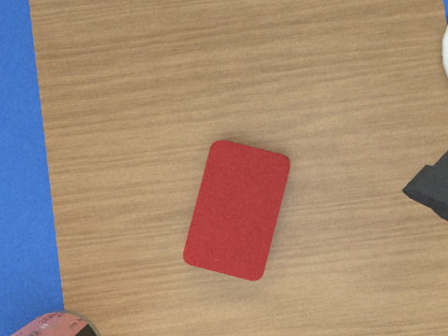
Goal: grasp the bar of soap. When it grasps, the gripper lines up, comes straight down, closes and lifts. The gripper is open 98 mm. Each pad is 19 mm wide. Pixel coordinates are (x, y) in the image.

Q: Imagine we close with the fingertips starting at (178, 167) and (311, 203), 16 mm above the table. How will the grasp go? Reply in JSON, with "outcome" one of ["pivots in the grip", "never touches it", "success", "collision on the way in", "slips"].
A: {"outcome": "success"}
